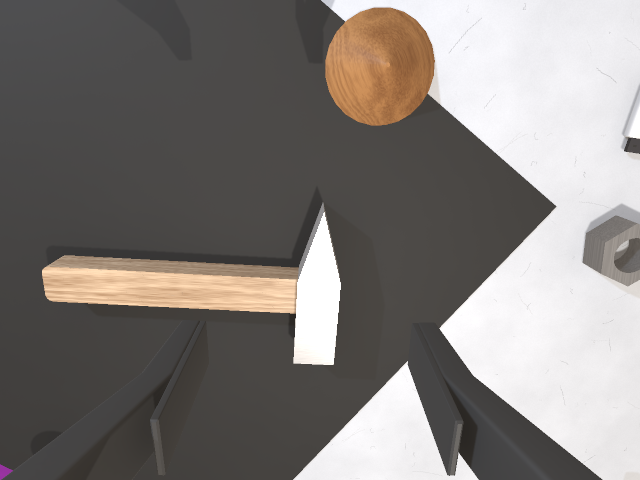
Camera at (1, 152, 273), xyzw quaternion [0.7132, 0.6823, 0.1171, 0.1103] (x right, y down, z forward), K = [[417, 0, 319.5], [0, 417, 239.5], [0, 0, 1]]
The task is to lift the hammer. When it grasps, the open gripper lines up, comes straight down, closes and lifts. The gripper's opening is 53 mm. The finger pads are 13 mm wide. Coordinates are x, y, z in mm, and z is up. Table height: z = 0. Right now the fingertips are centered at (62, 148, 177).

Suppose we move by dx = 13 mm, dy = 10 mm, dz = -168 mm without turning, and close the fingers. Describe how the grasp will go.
It swings in the fingers, since they grip too far from its center of mass.

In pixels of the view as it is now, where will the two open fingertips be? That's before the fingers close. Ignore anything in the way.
(287, 217) and (368, 218)

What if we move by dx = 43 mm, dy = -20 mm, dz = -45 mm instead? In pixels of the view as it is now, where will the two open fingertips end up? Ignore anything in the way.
(198, 376) and (332, 377)

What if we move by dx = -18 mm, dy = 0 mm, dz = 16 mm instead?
(180, 310) and (427, 312)
